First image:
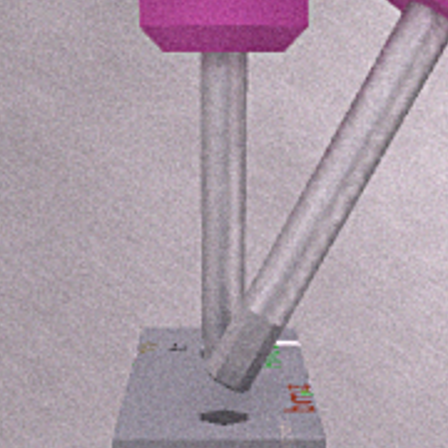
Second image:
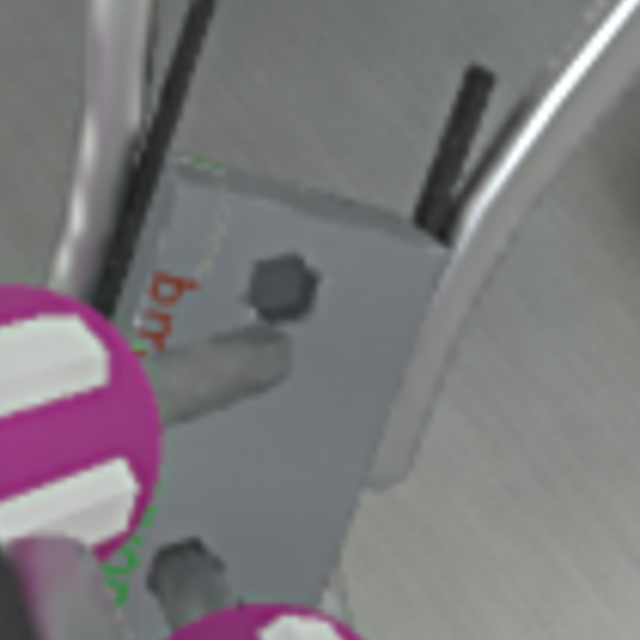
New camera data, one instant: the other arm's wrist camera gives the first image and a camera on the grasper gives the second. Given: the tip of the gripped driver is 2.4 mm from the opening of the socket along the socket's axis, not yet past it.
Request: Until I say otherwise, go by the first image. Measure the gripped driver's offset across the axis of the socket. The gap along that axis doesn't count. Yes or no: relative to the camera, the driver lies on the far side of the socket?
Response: Yes
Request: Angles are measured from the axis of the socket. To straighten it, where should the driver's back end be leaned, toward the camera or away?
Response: It should be leaned toward the camera.
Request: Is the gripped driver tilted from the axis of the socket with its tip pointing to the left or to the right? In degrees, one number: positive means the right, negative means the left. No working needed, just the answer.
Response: -29
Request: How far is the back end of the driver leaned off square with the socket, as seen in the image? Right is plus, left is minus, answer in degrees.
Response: 29°
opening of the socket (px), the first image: x=223, y=415
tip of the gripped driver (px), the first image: x=224, y=382
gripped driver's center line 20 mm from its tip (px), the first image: x=303, y=243
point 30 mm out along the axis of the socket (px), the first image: x=224, y=162
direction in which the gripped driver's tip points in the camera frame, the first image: [-0.48, 0.83, 0.29]
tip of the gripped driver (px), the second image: x=264, y=356
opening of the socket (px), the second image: x=282, y=291
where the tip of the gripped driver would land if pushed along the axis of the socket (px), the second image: x=260, y=351
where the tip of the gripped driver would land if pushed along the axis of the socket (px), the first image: x=224, y=400
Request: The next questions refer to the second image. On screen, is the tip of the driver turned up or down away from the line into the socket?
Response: down
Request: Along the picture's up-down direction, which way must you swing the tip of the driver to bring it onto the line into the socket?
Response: Upward
